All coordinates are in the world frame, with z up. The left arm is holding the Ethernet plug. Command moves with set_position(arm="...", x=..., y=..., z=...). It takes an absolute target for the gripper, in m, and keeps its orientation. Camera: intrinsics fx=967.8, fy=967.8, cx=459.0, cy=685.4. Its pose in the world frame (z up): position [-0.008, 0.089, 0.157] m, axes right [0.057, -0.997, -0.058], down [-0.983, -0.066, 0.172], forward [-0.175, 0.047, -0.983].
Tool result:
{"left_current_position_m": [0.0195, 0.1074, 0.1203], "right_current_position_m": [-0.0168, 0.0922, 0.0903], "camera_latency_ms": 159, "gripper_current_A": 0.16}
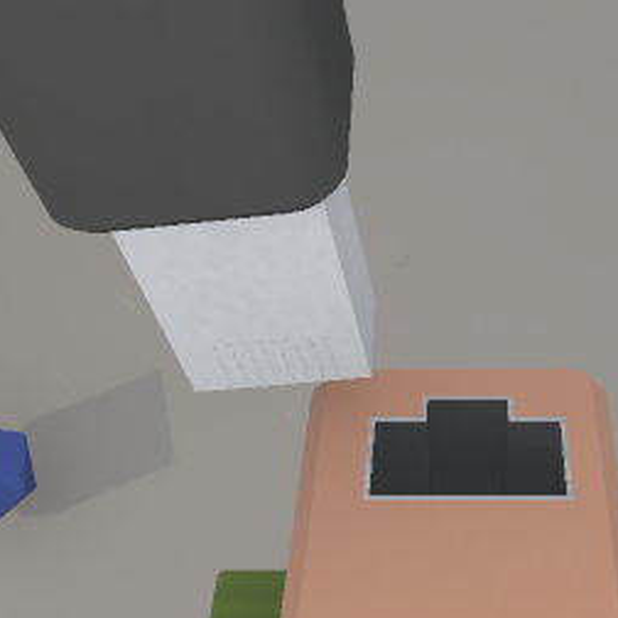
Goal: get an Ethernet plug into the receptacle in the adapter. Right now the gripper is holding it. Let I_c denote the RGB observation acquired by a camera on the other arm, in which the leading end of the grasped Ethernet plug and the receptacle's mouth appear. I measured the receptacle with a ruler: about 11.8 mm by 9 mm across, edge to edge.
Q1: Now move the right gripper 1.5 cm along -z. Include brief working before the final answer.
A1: Now at [-0.0168, 0.0922, 0.0903]
Move by [0.0000, 0.0000, -0.0150]
x: -0.0168 + 0.0000 = -0.0168
y: 0.0922 + 0.0000 = 0.0922
z: 0.0903 - 0.0150 = 0.0753
Final answer: set_position(arm="right", x=-0.0168, y=0.0922, z=0.0753)
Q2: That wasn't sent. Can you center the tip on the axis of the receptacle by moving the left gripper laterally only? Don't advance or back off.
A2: set_position(arm="left", x=0.0139, y=0.0949, z=0.1260)
